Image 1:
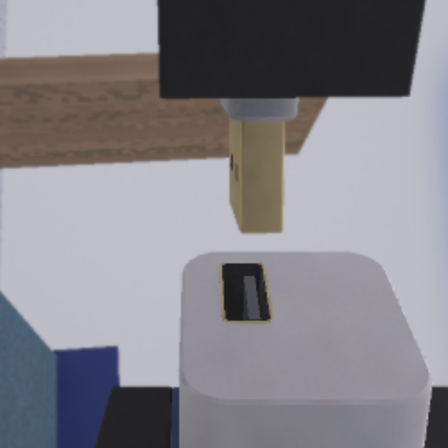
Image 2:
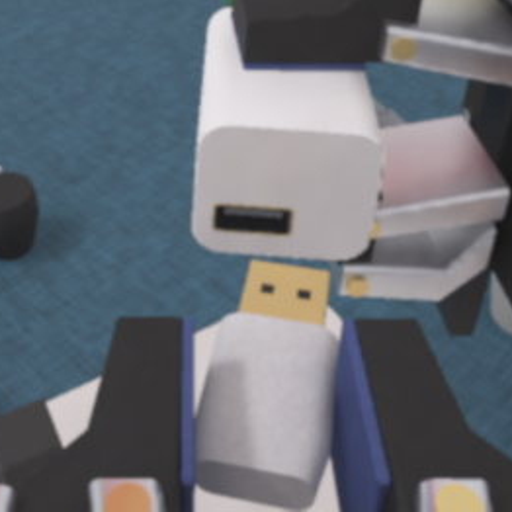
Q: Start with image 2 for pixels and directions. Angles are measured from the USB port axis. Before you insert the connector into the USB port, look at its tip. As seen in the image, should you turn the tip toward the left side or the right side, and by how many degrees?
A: The left side, 10 degrees
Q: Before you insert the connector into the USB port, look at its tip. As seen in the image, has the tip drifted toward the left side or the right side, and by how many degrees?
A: The right side, 10 degrees
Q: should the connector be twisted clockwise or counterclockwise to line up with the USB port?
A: clockwise
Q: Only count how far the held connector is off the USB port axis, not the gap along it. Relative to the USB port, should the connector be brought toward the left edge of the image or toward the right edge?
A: It should be brought toward the left edge.
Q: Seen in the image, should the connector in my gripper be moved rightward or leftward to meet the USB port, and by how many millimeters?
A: Leftward, 5.5 mm
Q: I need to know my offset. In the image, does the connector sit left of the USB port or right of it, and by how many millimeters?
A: Right of it, 5.5 mm
